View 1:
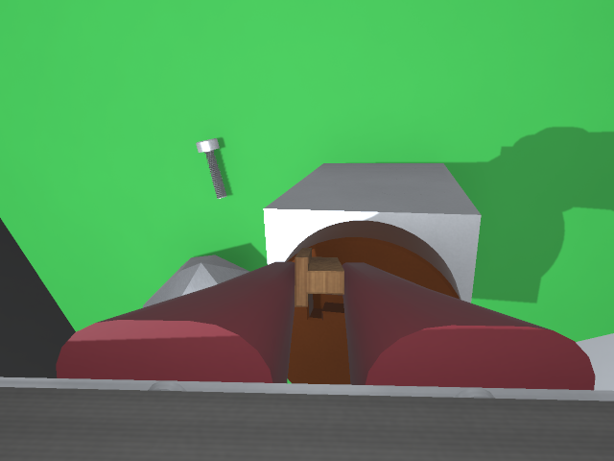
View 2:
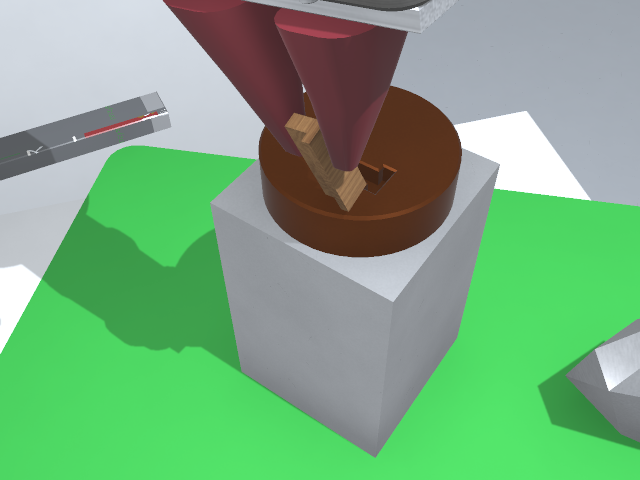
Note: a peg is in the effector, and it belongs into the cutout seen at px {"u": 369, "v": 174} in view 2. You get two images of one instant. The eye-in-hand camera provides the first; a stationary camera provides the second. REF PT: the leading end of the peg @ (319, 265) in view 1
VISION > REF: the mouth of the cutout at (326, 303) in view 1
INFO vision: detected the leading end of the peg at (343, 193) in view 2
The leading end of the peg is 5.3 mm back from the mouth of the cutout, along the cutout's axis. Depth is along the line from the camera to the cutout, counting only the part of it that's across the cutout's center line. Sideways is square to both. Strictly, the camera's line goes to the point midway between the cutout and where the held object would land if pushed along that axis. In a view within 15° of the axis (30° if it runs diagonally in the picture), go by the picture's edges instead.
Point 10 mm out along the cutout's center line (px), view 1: (320, 319)
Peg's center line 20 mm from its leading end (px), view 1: (319, 273)
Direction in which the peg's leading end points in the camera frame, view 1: [0.03, -0.02, 1.00]
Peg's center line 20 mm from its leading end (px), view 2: (322, 156)
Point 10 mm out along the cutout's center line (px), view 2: (370, 152)
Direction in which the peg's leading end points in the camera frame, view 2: [0.34, 0.51, 0.79]
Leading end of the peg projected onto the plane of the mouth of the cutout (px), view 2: (343, 204)
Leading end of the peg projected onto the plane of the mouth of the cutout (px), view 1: (322, 258)
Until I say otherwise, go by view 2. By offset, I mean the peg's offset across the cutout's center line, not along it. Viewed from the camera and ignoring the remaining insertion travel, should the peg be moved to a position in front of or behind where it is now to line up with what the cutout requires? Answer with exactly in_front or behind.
behind
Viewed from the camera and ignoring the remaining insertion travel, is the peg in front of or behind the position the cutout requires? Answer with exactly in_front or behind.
in_front
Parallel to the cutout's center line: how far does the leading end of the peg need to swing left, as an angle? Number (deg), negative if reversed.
+19
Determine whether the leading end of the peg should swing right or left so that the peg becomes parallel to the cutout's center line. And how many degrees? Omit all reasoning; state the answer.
19 deg left
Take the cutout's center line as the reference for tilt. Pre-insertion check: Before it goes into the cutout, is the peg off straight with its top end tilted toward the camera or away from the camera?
Its top end is tilted 9° toward the camera.
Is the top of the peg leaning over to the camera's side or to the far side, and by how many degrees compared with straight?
To the camera's side, 9 degrees.
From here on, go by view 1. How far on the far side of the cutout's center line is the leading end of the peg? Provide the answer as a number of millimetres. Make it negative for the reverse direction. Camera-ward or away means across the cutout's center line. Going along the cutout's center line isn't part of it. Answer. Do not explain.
-15.3
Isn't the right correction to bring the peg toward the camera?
No
